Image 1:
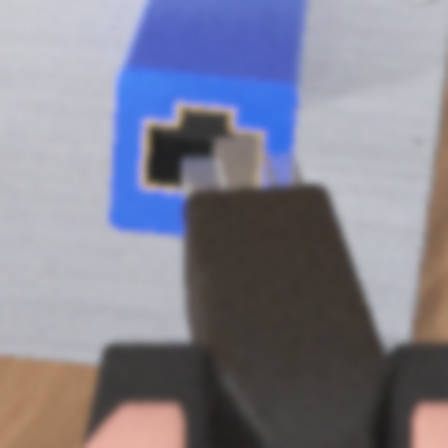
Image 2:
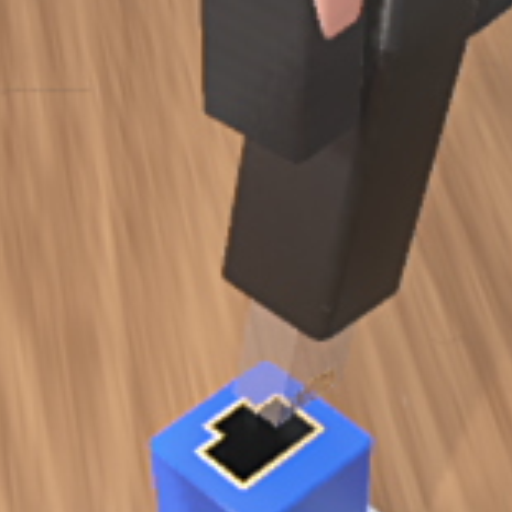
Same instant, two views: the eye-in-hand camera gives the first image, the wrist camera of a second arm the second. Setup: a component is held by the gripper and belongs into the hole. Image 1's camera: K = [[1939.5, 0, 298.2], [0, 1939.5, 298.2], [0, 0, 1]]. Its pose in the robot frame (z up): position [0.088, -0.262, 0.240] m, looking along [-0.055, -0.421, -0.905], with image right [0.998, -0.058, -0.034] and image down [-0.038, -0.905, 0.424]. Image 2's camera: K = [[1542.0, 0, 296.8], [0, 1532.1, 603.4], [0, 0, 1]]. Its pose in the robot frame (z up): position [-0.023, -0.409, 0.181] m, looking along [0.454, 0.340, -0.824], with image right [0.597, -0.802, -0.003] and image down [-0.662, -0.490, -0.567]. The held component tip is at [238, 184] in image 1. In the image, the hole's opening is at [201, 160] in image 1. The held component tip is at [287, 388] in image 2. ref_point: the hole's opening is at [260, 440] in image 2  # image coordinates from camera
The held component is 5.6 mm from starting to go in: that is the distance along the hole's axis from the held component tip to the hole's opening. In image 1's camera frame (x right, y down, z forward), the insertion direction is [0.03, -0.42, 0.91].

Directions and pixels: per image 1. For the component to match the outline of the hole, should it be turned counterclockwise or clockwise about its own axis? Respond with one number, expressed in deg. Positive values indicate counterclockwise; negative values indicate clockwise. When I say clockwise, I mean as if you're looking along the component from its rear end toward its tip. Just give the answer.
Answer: -5
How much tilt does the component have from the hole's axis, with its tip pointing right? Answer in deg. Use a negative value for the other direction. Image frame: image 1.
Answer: -11
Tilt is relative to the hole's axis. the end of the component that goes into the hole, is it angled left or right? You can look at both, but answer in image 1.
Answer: left
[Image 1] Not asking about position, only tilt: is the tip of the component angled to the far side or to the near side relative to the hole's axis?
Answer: near side
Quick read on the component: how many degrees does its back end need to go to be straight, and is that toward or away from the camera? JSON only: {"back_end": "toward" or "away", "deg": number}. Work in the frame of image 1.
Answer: {"back_end": "toward", "deg": 2}
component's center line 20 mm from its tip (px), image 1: [262, 275]
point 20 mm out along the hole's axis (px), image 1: [185, 233]
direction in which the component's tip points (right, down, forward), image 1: [-0.14, -0.49, 0.86]
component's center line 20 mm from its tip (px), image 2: [318, 247]
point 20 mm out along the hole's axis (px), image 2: [255, 315]
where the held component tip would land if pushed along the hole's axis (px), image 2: [287, 421]
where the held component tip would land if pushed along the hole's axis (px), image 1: [241, 164]
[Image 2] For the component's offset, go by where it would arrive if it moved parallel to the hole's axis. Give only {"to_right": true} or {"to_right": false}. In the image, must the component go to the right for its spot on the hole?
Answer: {"to_right": false}
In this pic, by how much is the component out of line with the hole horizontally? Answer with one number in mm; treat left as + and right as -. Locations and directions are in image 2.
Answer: -3.2 mm
